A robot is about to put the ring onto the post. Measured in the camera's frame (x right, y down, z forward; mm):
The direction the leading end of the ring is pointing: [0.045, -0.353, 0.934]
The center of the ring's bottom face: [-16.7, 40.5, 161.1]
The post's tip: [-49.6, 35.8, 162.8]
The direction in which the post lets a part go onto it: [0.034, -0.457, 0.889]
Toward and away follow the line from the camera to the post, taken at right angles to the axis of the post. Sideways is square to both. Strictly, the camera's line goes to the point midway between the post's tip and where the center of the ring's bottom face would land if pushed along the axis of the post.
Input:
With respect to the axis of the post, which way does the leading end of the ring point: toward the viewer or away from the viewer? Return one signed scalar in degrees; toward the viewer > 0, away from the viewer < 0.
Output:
-6

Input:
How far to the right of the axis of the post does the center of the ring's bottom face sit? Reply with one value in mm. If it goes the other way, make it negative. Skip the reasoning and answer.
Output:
32.3

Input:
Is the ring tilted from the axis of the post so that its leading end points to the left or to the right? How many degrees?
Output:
right, 3°
